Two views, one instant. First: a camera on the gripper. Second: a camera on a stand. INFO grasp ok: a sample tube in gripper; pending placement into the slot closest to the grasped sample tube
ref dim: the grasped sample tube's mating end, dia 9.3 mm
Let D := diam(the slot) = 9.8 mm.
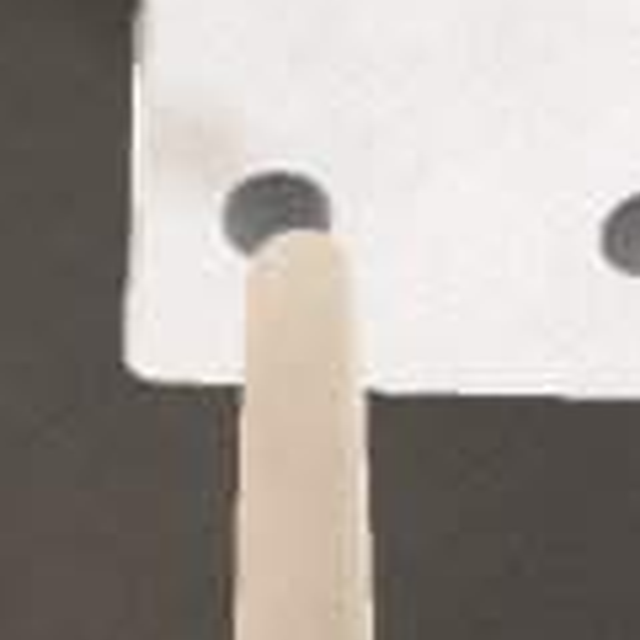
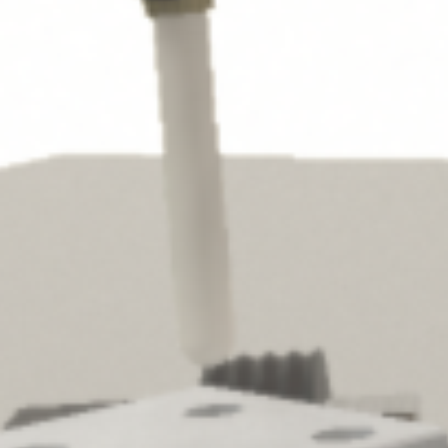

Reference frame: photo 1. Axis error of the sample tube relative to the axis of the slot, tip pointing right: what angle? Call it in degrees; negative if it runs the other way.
3

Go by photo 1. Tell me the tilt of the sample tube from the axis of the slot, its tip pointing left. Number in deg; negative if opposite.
-3

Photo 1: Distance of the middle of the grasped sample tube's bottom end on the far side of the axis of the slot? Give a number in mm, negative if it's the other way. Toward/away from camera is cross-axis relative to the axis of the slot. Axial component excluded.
-2

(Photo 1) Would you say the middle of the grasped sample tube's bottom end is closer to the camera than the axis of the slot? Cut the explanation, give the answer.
yes
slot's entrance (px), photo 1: [277, 218]
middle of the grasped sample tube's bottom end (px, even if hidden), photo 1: [302, 251]
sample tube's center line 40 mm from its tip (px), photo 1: [303, 614]
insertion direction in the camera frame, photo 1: [-0.05, -0.44, 0.90]
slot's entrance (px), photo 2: [213, 410]
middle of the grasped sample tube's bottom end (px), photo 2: [209, 366]
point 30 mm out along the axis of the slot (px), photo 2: [196, 224]
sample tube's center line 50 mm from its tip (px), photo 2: [182, 48]
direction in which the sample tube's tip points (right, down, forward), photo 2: [0.09, 0.98, 0.17]
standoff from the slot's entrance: 8 mm
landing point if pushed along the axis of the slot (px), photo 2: [213, 414]
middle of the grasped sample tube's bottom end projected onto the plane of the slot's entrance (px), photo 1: [297, 198]
